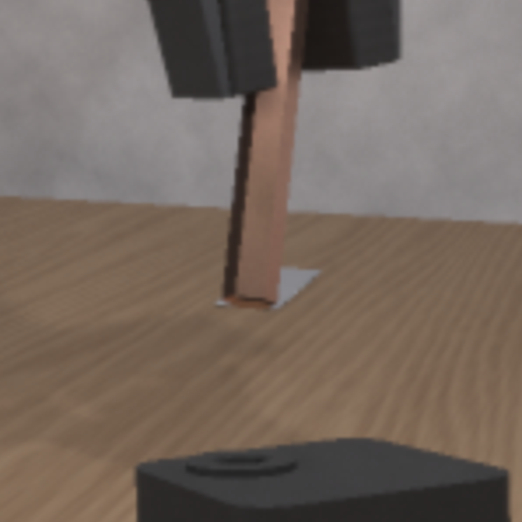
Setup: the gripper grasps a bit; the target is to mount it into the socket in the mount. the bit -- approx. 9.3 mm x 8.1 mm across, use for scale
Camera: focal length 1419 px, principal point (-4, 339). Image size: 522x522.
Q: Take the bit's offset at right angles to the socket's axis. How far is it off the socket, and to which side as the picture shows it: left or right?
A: 2.3 mm to the right
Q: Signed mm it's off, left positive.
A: -2.3 mm
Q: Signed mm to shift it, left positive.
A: 2.3 mm
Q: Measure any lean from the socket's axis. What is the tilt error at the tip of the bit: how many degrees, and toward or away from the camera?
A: 15° toward the camera
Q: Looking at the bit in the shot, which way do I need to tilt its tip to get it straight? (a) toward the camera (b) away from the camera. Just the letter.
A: b
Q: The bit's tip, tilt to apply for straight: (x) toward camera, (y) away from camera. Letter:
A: y
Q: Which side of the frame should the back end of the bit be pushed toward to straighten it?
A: Left
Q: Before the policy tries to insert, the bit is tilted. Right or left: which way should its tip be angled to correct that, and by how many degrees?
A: Right, 8 degrees
